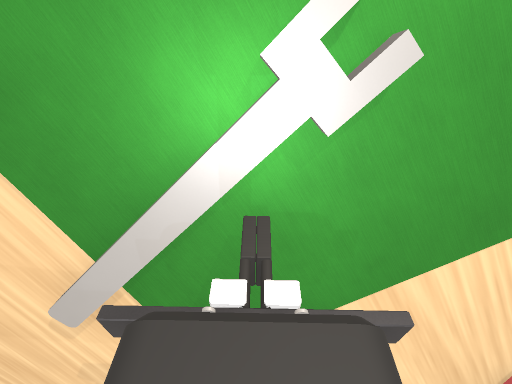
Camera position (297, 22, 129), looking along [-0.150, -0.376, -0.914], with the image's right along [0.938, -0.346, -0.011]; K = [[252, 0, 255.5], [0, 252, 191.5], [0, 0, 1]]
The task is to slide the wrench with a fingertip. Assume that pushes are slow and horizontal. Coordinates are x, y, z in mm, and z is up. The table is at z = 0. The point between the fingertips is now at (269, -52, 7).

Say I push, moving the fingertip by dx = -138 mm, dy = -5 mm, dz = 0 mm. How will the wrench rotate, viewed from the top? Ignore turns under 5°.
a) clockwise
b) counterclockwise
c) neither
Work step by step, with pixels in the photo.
The push goes from (256, 231) to (61, 298).
In the photo, it goes mostly left.
The center of mass is at (198, 187).
The push's line passes below the center of mass.
Pushing left, below the center of mass, turns it clockwise.
Answer: a

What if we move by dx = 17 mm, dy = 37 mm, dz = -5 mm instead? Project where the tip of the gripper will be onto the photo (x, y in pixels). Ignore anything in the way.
(262, 160)

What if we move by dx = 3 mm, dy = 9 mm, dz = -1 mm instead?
(256, 216)
